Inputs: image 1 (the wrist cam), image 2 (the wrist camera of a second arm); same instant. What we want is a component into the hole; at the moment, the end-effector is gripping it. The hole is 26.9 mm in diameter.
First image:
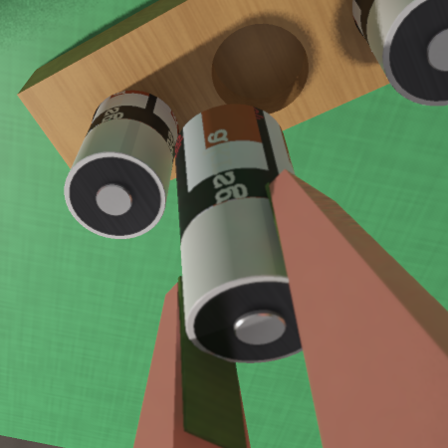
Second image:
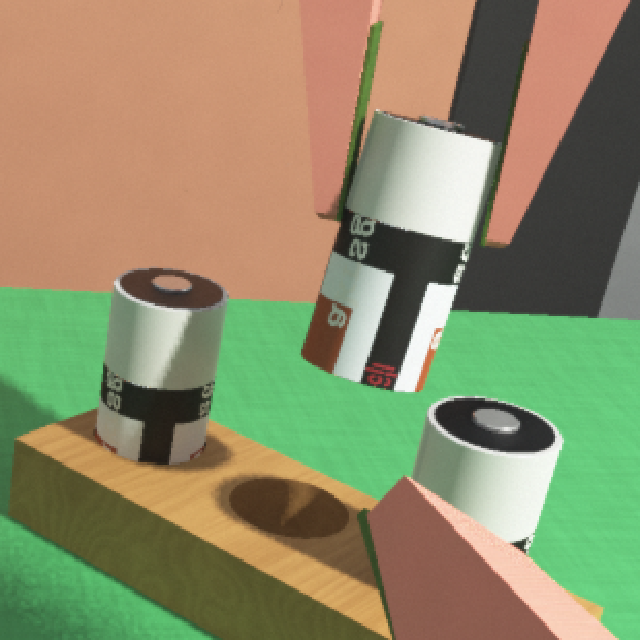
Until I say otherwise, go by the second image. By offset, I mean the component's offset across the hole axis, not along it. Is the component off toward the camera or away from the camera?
toward the camera
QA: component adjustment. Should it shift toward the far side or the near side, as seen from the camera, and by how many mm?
Far side, 4 mm
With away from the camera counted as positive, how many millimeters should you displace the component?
4 mm
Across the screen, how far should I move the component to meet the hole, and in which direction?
9 mm to the left
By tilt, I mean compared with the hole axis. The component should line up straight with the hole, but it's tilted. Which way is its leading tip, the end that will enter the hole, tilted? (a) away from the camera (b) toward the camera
b
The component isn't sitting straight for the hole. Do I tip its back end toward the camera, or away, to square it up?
Toward
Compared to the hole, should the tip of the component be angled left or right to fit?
Right.
